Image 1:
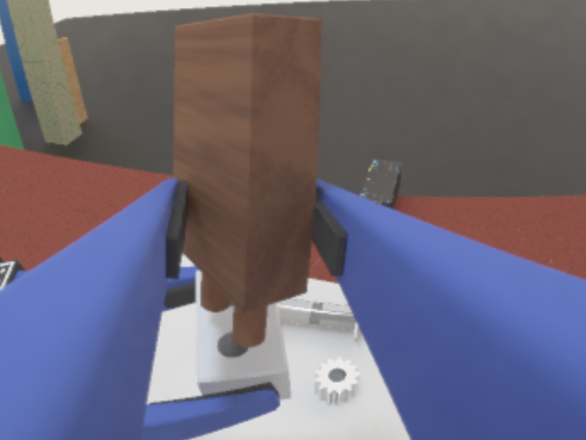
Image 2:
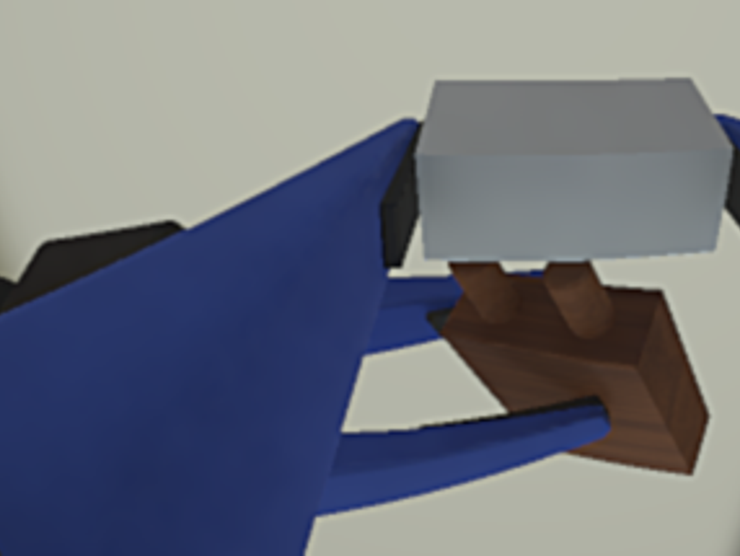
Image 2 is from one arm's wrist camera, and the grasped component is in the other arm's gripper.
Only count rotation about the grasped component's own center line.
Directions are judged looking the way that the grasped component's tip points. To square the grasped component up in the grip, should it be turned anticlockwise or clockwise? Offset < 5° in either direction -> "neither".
Clockwise
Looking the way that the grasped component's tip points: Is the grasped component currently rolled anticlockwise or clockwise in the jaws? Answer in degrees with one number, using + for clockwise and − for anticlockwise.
-26
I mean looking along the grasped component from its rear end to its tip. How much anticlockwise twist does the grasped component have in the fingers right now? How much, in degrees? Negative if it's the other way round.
26
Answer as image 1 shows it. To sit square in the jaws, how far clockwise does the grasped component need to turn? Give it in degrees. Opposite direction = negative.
26
